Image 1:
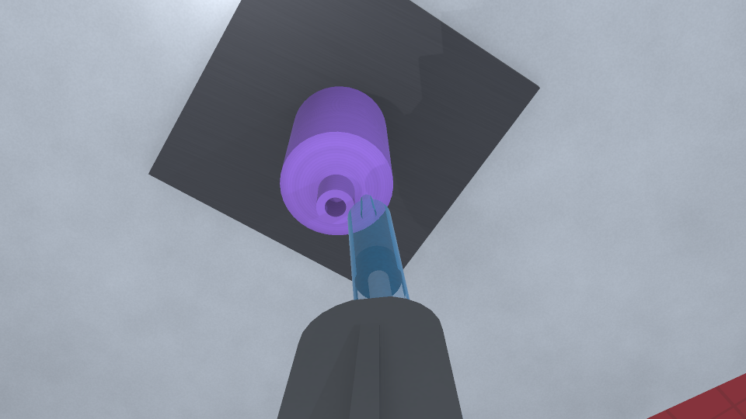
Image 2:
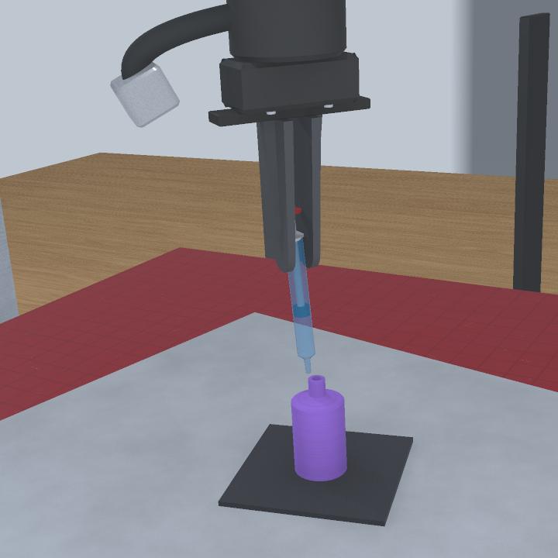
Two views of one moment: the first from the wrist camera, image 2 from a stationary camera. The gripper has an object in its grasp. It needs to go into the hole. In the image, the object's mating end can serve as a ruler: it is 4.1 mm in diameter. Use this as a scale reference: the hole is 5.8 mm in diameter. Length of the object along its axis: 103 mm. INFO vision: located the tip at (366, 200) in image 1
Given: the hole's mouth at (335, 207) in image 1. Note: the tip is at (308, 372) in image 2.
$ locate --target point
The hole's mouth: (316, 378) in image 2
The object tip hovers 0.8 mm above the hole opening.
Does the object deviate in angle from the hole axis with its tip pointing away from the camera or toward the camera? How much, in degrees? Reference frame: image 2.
toward, 2°
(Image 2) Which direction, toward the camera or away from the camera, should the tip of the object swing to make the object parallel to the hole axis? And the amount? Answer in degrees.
away, 2°
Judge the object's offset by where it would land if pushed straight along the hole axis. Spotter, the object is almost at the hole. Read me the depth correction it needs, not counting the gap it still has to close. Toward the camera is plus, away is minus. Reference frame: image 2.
+7.4 mm
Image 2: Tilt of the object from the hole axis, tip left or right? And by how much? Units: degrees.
right, 3°
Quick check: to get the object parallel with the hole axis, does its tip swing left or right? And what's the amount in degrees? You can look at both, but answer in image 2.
left, 3°
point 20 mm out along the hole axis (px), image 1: (333, 242)
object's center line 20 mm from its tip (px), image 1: (371, 231)
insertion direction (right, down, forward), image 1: [-0.02, -0.44, 0.90]
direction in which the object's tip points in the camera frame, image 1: [-0.07, -0.39, 0.92]
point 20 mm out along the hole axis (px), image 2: (315, 348)
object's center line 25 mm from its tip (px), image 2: (304, 334)
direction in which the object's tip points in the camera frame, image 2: [0.11, 0.95, 0.28]
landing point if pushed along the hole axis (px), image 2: (308, 373)
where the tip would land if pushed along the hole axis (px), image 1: (366, 198)
